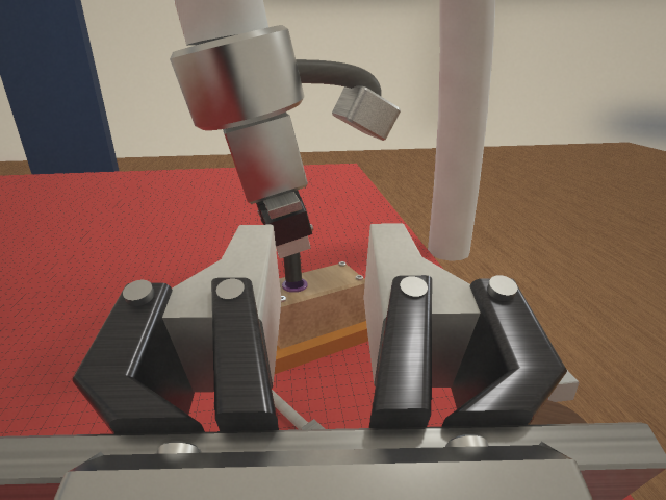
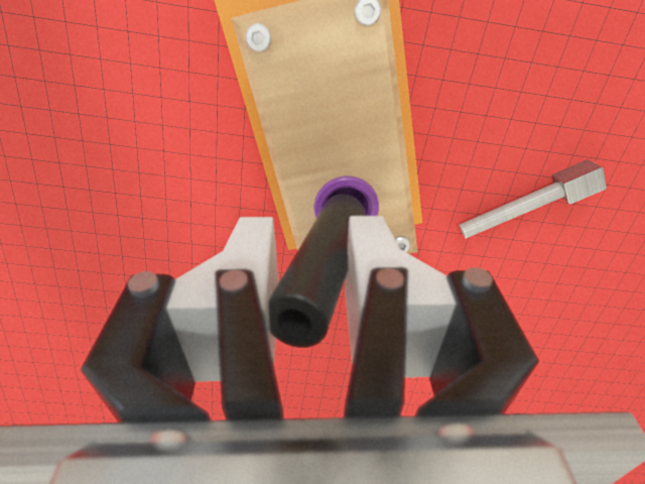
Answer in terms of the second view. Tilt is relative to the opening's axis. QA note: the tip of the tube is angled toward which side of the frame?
Right
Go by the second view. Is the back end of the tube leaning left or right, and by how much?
Left, 15°
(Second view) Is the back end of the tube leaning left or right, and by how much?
Left, 15°
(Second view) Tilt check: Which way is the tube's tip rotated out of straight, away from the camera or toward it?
The tip is rotated 3° away from the camera.
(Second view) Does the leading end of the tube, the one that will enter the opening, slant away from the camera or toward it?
away
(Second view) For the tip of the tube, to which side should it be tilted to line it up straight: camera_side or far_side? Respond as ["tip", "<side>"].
["tip", "camera_side"]
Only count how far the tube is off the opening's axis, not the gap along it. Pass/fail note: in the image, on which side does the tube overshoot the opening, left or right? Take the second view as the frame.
Left
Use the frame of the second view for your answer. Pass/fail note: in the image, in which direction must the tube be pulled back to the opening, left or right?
Right
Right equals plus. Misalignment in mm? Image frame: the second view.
-1 mm
